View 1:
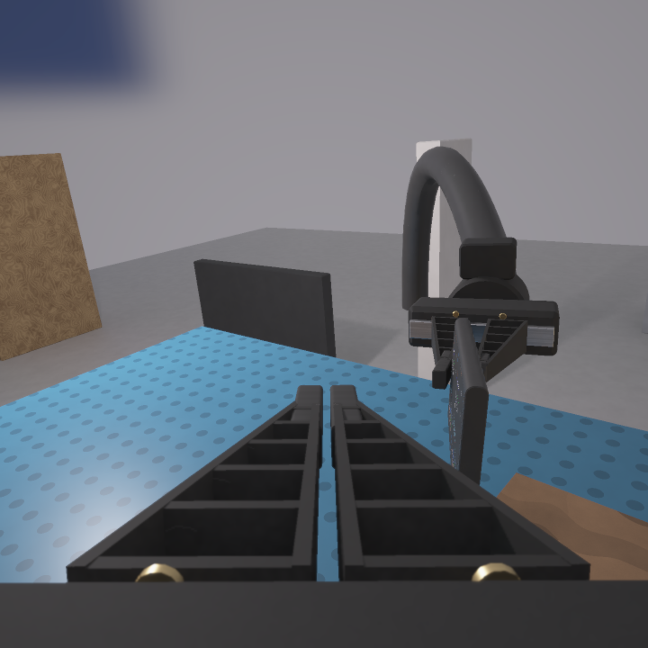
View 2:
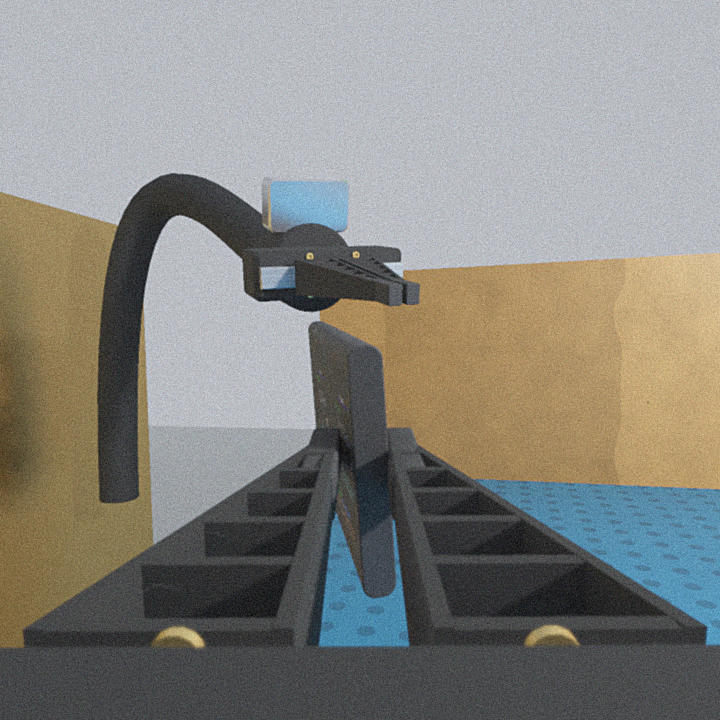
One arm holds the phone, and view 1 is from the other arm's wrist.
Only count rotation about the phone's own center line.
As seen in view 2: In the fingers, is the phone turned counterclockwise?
yes
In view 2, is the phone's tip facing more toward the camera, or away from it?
away
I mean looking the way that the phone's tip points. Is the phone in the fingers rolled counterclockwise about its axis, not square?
yes
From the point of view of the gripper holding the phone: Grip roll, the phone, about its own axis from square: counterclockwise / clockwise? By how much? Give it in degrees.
counterclockwise, 3°
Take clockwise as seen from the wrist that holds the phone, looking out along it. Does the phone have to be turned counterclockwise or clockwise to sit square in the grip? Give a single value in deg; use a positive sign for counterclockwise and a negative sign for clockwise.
-3
